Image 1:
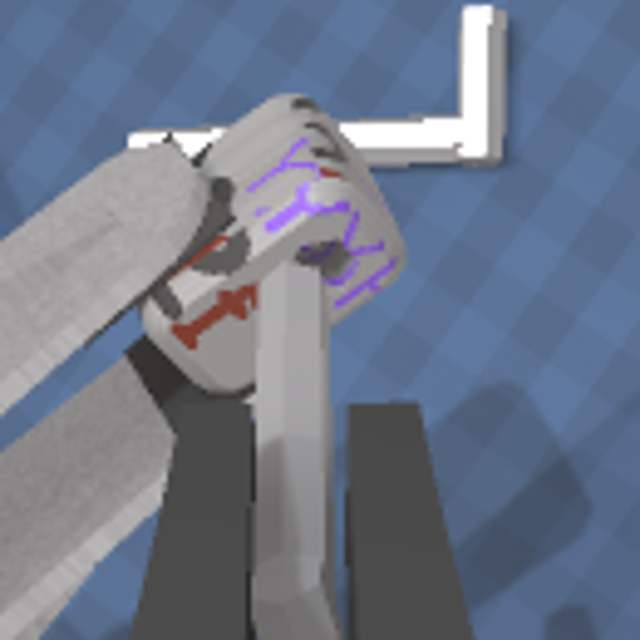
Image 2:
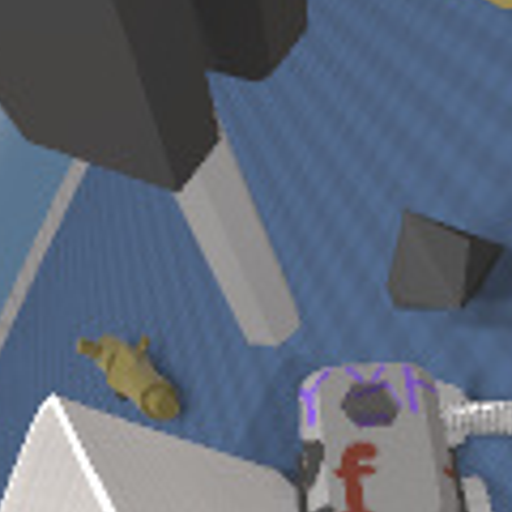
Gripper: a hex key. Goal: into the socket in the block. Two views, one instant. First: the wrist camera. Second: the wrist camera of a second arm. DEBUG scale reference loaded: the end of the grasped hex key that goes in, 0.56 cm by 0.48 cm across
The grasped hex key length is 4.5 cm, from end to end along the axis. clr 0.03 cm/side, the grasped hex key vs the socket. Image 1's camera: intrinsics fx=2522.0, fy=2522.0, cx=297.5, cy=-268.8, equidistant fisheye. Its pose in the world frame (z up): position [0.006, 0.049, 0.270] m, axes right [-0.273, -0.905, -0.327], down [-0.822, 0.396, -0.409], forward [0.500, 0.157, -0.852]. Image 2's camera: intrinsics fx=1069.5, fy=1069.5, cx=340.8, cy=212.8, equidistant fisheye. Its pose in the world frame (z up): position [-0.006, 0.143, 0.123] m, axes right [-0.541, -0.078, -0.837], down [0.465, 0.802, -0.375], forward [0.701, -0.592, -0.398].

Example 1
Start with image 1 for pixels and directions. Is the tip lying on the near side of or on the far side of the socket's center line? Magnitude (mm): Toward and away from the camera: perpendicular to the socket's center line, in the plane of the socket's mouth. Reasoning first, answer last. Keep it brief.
Image 1: tip at (293, 289), socket at (322, 269)
Image 2: tip at (272, 323), socket at (372, 403)
Let g be the gap along the axis, d the offset away from image 1's camera, and s the offset to the right in image 1
s ≈ -2.7 mm
In image 1 it looks 0.6 mm out along the axis: 0.59 g + 0.8 d + 0.01 s = 0.6
In image 2 it looks -8.9 mm across the axis (right is positive): 0.99 d + 0.17 s = -8.9
Solving: g = 12.6 mm, d = -8.5 mm
Final answer: 8.5 mm to the near side
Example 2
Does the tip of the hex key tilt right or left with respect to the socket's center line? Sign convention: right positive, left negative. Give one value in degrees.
10
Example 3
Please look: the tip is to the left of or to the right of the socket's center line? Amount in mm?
2.7 mm left
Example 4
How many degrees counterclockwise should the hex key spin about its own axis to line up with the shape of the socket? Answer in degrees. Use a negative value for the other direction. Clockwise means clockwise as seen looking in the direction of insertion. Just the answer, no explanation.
22
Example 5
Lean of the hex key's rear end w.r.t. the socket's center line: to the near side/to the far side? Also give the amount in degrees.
9° to the near side
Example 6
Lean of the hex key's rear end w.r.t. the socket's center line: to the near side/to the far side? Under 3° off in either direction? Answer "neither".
Near side
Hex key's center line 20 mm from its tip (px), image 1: (293, 425)
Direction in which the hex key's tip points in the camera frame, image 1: [0.00, -0.28, 0.96]
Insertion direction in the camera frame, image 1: [-0.22, -0.36, 0.90]
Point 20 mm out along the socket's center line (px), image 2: (375, 256)
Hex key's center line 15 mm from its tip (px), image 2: (223, 216)
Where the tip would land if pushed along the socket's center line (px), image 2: (279, 411)
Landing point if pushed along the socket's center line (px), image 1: (259, 204)
